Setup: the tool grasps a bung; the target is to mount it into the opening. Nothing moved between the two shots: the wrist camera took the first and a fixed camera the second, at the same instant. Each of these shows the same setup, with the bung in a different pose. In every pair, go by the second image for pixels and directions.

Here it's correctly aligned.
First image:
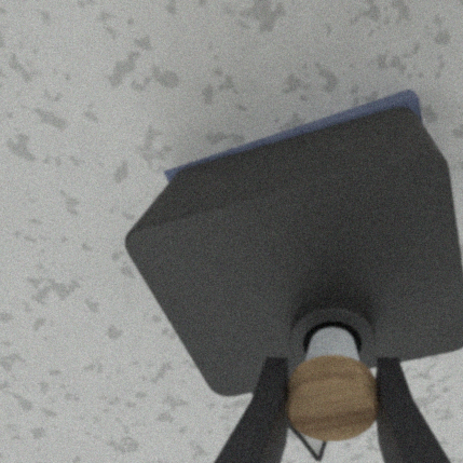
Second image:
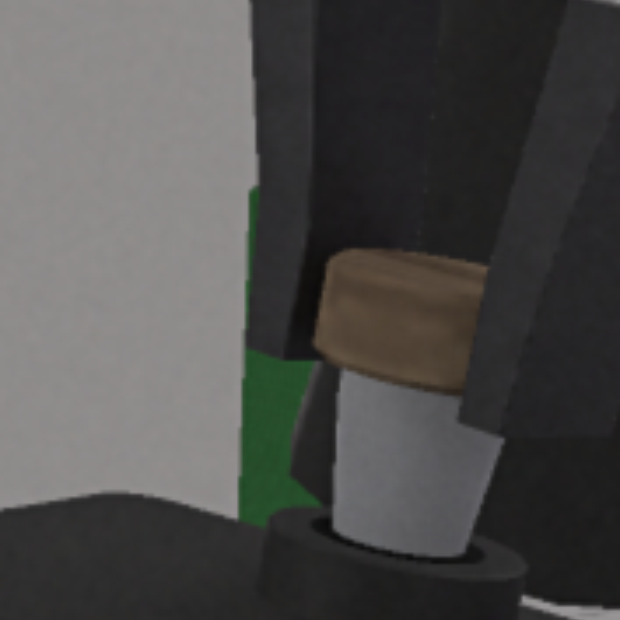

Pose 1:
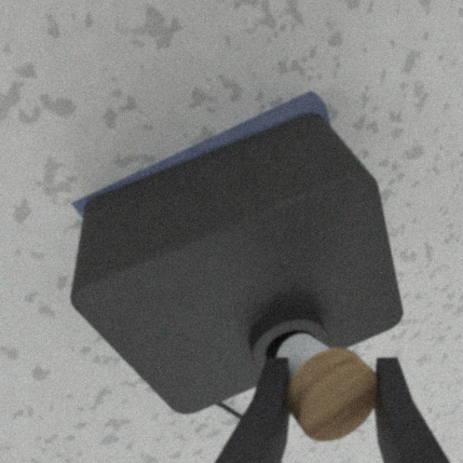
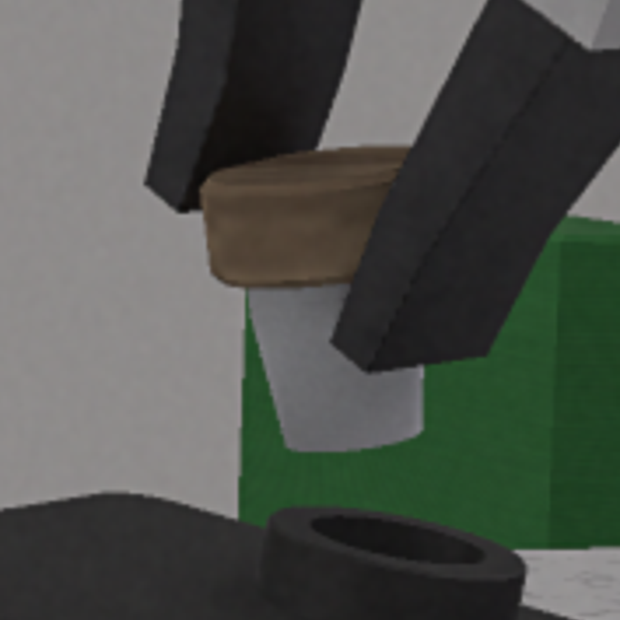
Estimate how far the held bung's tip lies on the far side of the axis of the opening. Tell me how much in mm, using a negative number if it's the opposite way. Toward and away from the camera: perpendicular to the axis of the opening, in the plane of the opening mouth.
-8.4
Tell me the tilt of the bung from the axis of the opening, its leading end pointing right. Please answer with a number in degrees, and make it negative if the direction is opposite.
+17
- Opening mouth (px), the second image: [398, 539]

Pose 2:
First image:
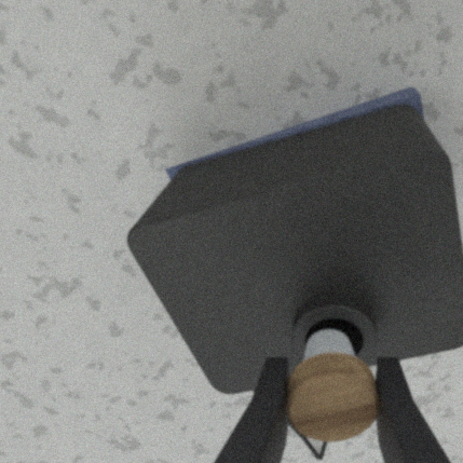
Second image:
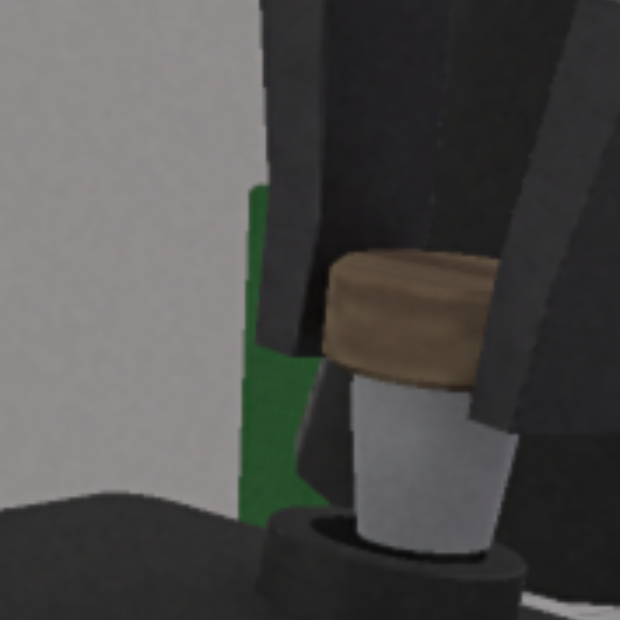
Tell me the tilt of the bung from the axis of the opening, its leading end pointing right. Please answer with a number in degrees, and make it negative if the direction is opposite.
+5
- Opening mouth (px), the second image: [398, 539]

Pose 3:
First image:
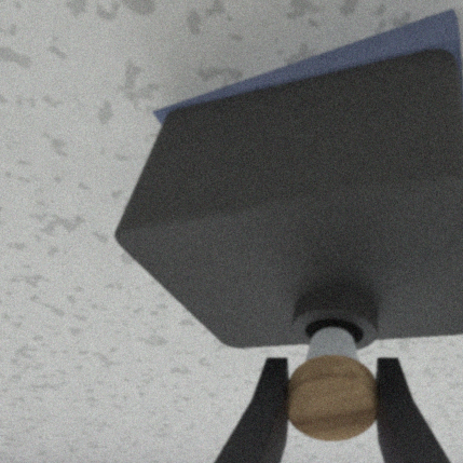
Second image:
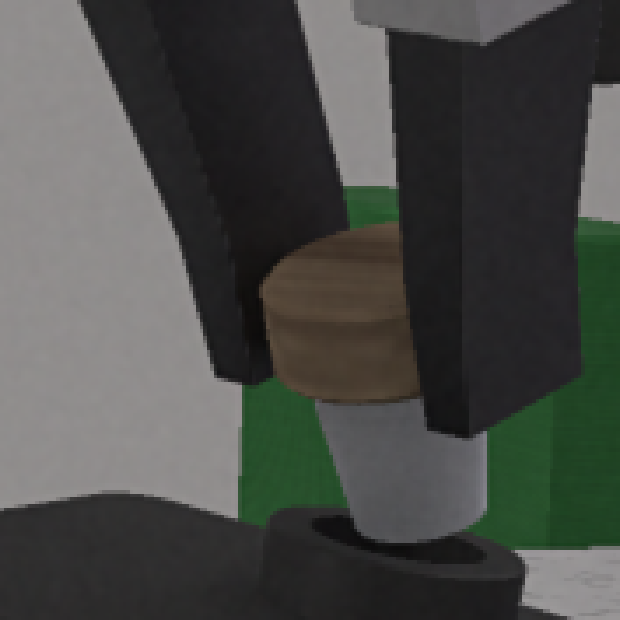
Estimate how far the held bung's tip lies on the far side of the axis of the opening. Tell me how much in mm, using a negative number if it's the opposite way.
+1.5
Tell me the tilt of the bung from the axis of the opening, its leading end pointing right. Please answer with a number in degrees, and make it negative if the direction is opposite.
+19
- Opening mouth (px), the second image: [398, 539]

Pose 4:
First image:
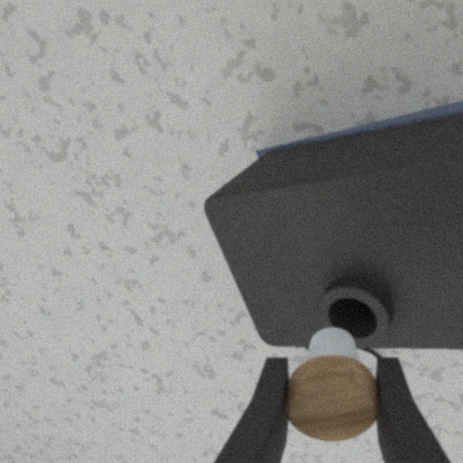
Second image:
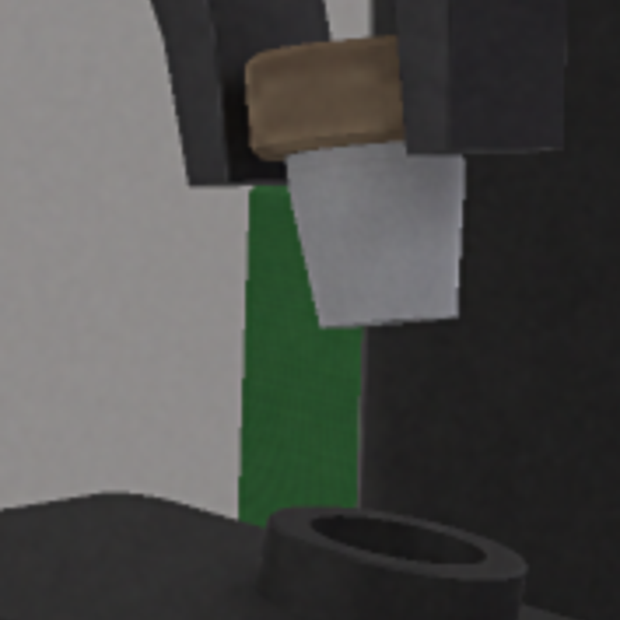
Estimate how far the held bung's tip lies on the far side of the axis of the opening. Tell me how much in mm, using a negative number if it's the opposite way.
-5.5
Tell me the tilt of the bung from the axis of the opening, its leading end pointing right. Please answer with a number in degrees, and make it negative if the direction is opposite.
+16
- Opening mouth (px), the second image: [398, 539]

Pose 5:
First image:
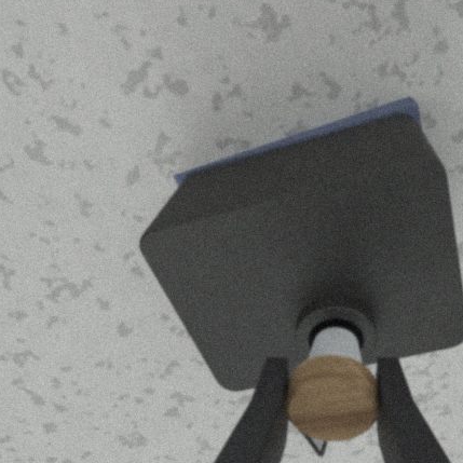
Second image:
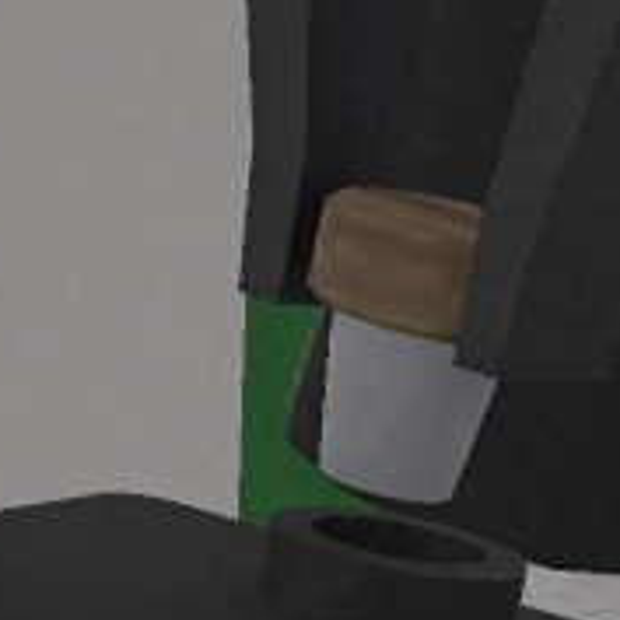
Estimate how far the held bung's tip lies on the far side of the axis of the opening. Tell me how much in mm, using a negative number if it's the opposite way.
-2.8
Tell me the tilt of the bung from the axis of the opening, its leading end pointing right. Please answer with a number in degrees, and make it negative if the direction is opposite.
-2
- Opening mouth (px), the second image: [398, 539]
